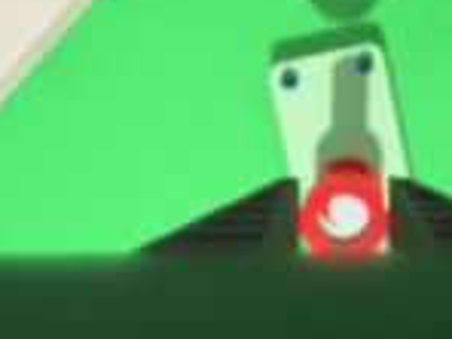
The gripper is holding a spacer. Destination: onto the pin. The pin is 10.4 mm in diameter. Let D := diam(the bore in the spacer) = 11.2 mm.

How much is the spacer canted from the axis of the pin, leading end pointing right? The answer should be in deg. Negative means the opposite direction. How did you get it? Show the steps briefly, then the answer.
Leading end at (343, 212)
10 mm back along its center line: (344, 224)
If it were straight, that would be at (344, 224)
The difference has a component of 0.0 px right
At about 4.7 px/mm, that's 0.0 / 4.7 = 0.0 mm
Its tail end leans asin(0.0 / 10) = 0° that way
Answer: 0
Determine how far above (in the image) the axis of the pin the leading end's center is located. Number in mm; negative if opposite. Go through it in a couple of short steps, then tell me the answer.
Leading end at (343, 212), pin at (350, 210)
Gap along the axis ≈ 11.0 mm
Pushed straight on, it lands at (343, 202)
Its miss has a component of 8.6 px up in the image
Scale that way ≈ 4.01 px/mm
Offset = 8.6 / 4.01 = 2.1 mm
Answer: +2.1
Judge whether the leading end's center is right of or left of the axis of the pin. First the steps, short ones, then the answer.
Leading end at (343, 212), pin at (350, 210)
Gap along the axis ≈ 11.0 mm
Pushed straight on, it lands at (343, 202)
Its miss has a component of 7.5 px left
Scale that way ≈ 4.1 px/mm
Offset = 7.5 / 4.1 = 1.8 mm
Answer: Left
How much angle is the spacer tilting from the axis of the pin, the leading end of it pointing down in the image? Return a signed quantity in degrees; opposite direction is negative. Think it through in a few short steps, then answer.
Leading end at (343, 212)
10 mm back along its center line: (344, 224)
If it were straight, that would be at (344, 224)
The difference has a component of 0.1 px up in the image
At about 4.58 px/mm, that's 0.1 / 4.58 = 0.0 mm
Its tail end leans asin(0.0 / 10) = 0° that way
Answer: 0
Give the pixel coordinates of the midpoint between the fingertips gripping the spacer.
(343, 211)
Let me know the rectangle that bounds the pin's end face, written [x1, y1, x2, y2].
[329, 189, 371, 231]
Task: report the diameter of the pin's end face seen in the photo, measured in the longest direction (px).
43
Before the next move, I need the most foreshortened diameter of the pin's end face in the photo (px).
41
